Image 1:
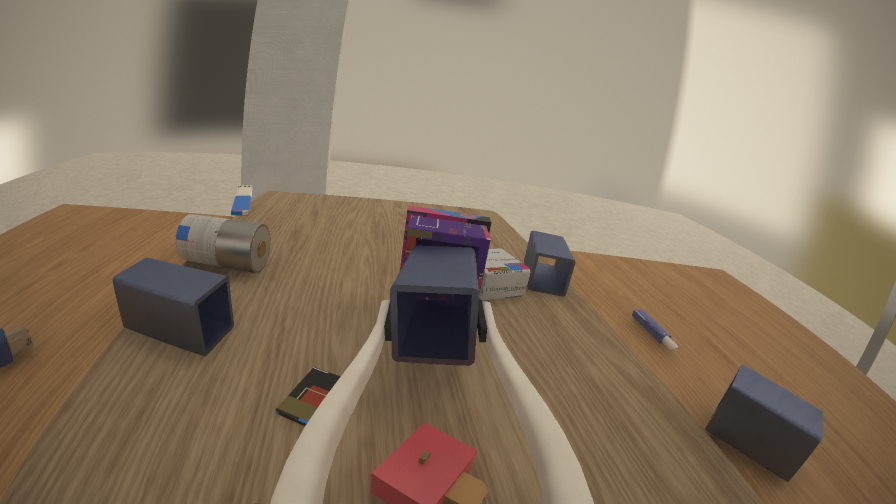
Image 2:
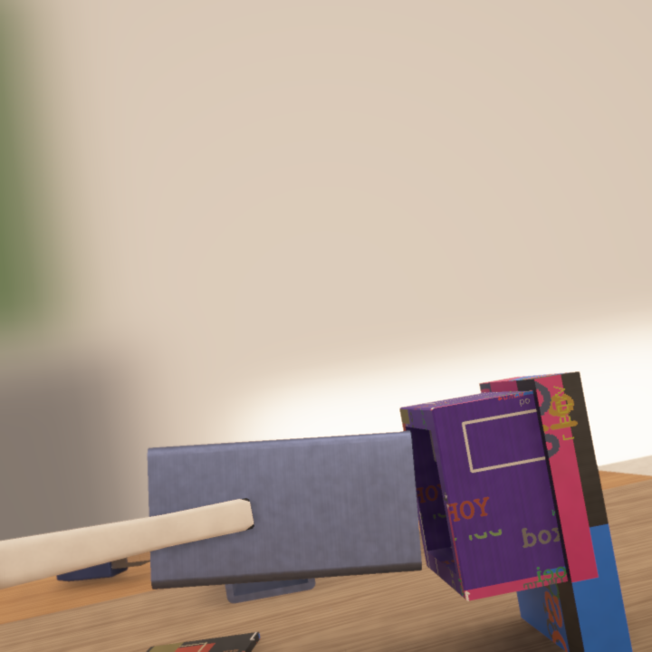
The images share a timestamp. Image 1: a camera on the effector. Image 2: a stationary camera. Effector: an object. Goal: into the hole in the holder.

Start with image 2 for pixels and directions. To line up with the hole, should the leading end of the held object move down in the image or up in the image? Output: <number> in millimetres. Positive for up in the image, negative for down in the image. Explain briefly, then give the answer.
Leading end at (409, 500), hole at (428, 494)
Gap along the axis ≈ 4.8 mm
Pushed straight in, it lands at (429, 496)
Its miss has a component of 2.0 px down in the image
Scale that way ≈ 4.41 px/mm
Offset = 2.0 / 4.41 = 0.5 mm
Answer: 0.5

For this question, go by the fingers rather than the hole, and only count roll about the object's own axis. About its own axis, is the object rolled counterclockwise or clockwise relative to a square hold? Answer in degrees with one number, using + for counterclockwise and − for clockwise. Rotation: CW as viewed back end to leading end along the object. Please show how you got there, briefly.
Across its leading end, its midline runs from (403, 435) to (414, 567)
Square in the fingers, that would run from (403, 435) to (414, 567)
So it's rolled about 0°
Answer: 0

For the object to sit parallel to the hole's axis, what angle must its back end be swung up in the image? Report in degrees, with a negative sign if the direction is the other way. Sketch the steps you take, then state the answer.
Leading end at (409, 500)
30 mm back along its center line: (279, 509)
If it were straight, that would be at (280, 524)
The difference has a component of 15.2 px up in the image
At about 4.46 px/mm, that's 15.2 / 4.46 = 3.4 mm
Its back end leans asin(3.4 / 30) = 7° that way, so its leading end points down in the image
Answer: -7

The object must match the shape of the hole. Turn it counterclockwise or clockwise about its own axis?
clockwise

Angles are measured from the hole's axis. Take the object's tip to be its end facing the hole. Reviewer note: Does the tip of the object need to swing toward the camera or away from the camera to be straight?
The tip needs to swing 3° away from the camera.

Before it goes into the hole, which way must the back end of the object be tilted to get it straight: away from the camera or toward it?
The back end must be tilted 3° toward the camera.
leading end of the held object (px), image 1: (443, 276)
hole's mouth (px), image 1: (443, 271)
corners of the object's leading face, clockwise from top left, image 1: (412, 245), (475, 247), (472, 306), (412, 303)
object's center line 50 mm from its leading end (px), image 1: (435, 318)
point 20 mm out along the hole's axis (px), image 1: (443, 289)
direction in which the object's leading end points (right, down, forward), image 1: [0.07, -0.26, 0.96]
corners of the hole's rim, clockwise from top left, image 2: (405, 426), (431, 430), (456, 574), (427, 551)
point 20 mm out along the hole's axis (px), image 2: (344, 510)
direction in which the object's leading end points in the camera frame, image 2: [1.00, -0.06, 0.03]
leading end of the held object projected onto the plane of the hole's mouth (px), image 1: (443, 272)

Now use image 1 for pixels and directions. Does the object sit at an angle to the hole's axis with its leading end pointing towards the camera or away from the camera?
away

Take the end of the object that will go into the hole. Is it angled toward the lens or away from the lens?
Away from the lens
